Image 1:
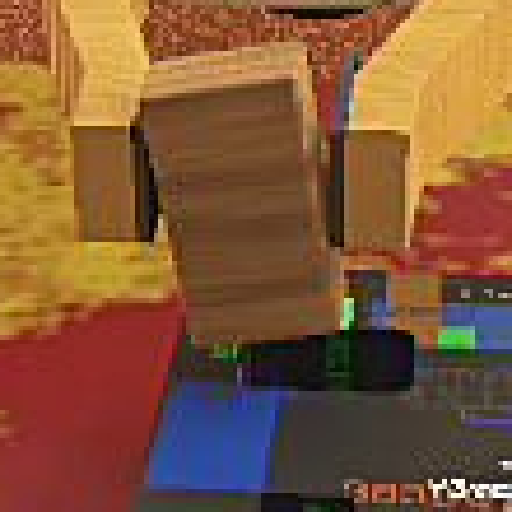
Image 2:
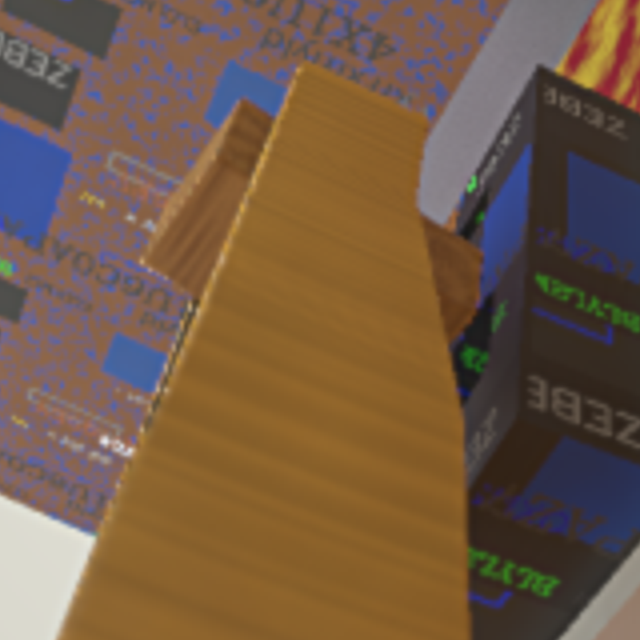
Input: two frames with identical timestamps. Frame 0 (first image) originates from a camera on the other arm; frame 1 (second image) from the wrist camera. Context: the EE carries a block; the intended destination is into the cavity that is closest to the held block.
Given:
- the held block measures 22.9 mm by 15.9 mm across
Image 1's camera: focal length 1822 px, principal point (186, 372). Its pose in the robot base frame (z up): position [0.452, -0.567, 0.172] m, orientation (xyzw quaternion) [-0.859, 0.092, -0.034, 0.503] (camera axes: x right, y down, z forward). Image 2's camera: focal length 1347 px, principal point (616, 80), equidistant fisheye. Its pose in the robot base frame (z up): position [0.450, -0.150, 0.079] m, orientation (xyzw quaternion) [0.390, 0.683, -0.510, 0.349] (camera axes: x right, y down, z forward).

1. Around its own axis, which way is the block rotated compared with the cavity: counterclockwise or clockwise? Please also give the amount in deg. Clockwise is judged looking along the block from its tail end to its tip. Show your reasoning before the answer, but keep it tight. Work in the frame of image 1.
Across its tip, its midline runs from (197, 326) to (345, 309)
Matched to the cavity, that would run from (197, 326) to (345, 309)
So it's rolled about 0°
So: 0 degrees
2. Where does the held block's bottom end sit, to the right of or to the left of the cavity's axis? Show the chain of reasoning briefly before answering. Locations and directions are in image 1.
Tip at (271, 317), cavity at (326, 357)
Gap along the axis ≈ 6.4 mm
Pushed straight in, it lands at (271, 354)
Its miss has a component of 54.7 px left
Scale that way ≈ 6.53 px/mm
Offset = 54.7 / 6.53 = 8.4 mm
So: left
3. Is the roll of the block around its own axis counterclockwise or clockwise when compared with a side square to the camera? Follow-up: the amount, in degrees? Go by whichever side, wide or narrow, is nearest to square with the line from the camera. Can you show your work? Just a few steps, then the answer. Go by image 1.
Across its tip, its midline runs from (197, 326) to (345, 309)
Square to the camera, that would run from (197, 332) to (345, 303)
So it's rolled about 10° clockwise
So: clockwise, 10 degrees
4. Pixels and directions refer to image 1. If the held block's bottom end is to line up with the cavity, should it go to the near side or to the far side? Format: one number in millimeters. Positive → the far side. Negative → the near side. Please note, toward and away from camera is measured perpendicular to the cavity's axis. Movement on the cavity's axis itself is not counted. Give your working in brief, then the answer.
Image 1: tip at (271, 317), cavity at (326, 357)
Image 2: tip at (435, 332), cavity at (451, 387)
Let g be the gap along the axis, d the offset away from image 1's camera, and s the offset to the right in image 1
s ≈ -8.4 mm
In image 1 it looks 6.1 mm out along the axis: 0.87 g + 0.49 d + 0.01 s = 6.1
In image 2 it looks 5.0 mm out along the axis: 0.98 g - 0.18 d + 0.12 s = 5.0
Solving: g = 6.4 mm, d = 1.3 mm
So: -1.3
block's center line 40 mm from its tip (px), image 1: (221, 71)
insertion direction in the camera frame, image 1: [0.03, 0.87, 0.49]
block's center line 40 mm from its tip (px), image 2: (192, 180)
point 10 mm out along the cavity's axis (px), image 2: (388, 360)
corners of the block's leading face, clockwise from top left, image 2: (486, 248), (478, 315), (385, 416), (397, 347)
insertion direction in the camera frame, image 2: [0.87, 0.42, 0.24]
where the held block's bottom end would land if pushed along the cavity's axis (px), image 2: (476, 349)
